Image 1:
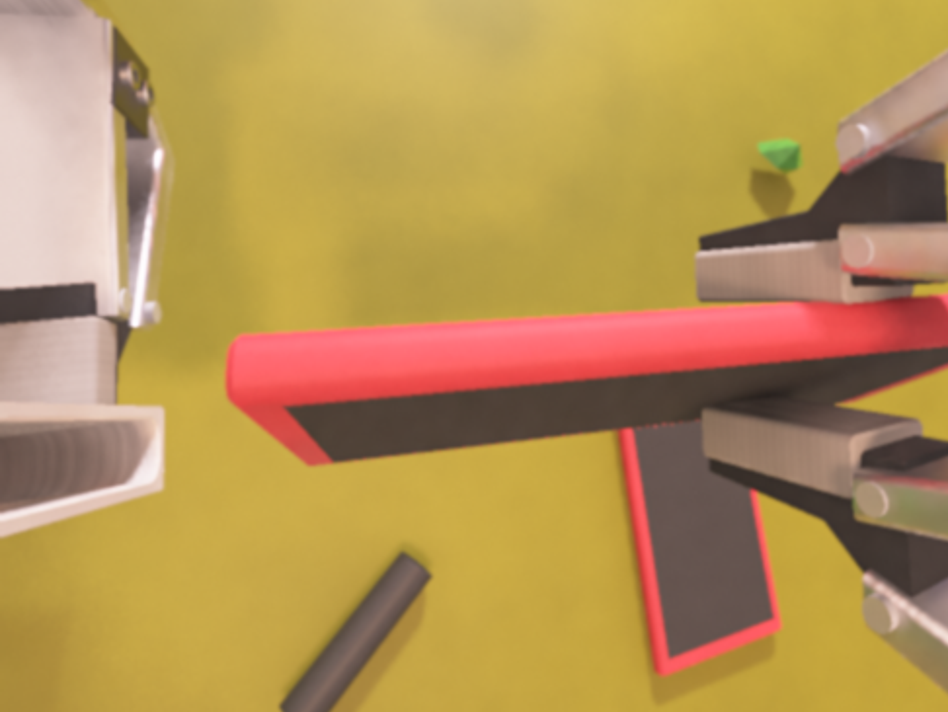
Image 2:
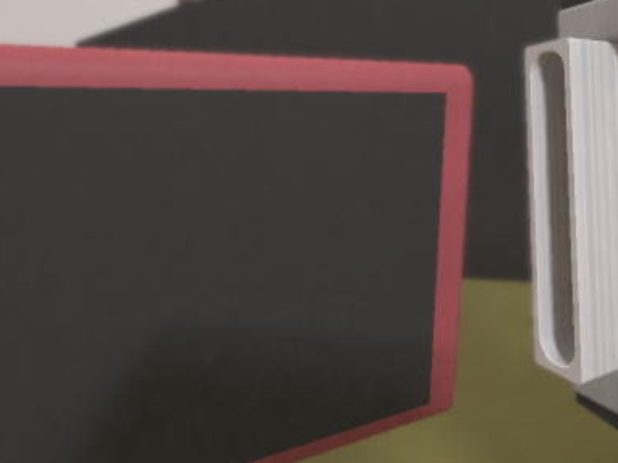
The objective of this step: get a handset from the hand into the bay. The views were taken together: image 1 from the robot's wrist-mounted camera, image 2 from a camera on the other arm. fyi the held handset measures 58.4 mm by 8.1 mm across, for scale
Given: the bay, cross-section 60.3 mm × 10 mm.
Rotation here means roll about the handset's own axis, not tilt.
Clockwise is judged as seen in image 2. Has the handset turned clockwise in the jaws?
yes

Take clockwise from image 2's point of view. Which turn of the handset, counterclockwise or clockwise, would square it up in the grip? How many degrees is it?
21° counterclockwise

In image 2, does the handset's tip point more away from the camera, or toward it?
away
